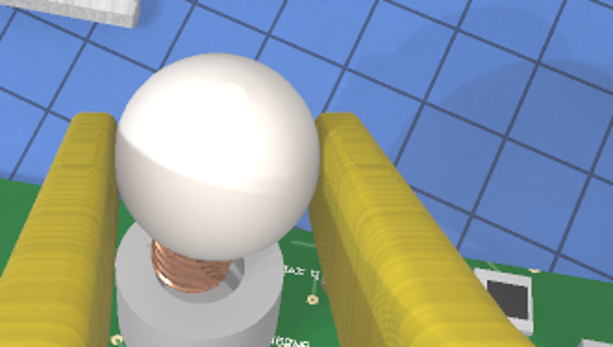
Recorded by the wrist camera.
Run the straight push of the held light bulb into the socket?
Not yet. Tilt the held light bulb's tail end 6 deg left and 8 deg farther from the camera, pivoting on its leading end. Move the held light bulb 0.14 cm right. Then push it straight in.
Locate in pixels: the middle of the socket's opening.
x=199, y=264
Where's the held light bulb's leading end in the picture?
x=190, y=257
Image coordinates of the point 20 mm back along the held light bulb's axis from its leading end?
x=208, y=185
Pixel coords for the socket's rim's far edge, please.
x=200, y=228
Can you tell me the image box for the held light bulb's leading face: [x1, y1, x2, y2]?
[151, 222, 229, 293]
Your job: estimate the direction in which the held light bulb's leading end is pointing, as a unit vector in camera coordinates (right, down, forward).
[-0.10, 0.57, 0.81]
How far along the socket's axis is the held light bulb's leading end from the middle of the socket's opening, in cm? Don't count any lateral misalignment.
0.23 cm
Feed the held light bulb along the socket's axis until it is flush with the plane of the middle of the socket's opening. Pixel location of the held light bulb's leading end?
x=190, y=266
